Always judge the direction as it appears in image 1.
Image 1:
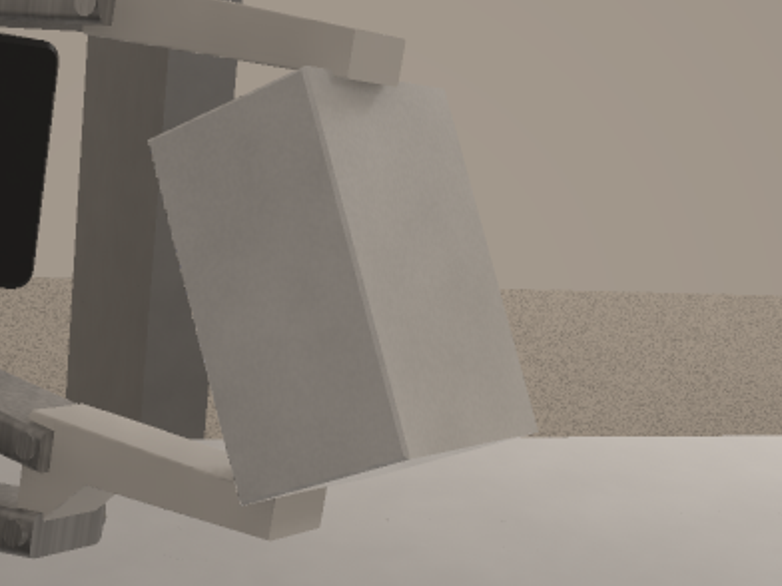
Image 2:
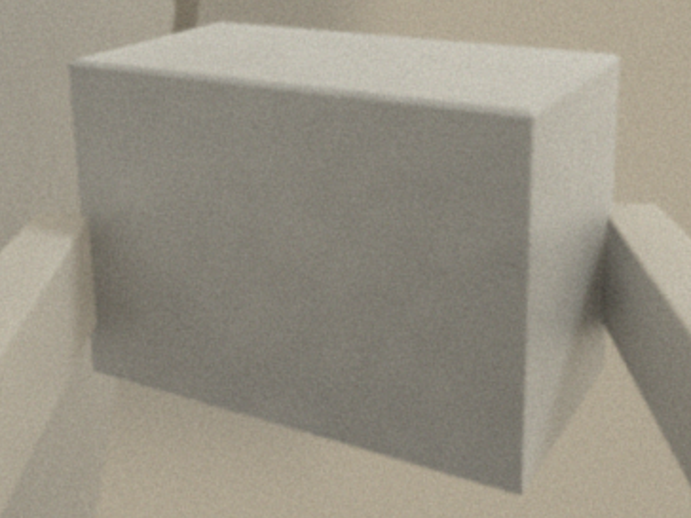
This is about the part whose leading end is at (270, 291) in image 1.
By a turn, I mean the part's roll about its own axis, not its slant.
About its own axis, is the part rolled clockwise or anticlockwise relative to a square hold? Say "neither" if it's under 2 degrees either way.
Anticlockwise
